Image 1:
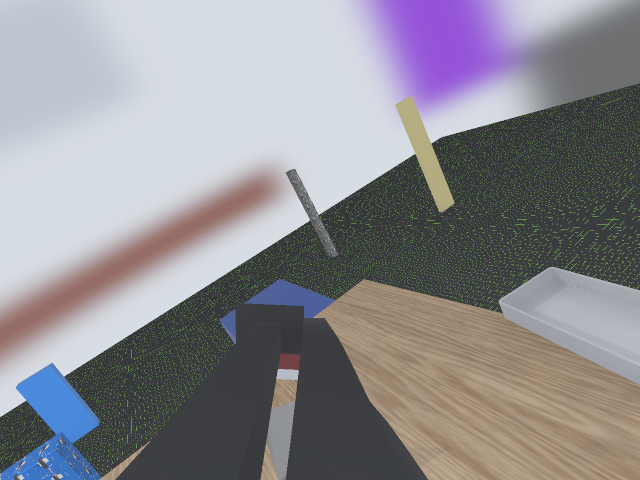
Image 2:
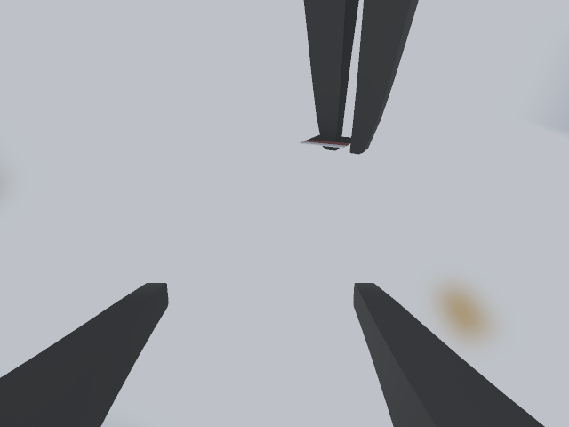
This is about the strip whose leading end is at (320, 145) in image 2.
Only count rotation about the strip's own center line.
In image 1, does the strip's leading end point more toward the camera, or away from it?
Away
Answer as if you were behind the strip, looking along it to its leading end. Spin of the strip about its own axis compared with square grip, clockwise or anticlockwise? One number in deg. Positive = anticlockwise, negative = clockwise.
-2.5
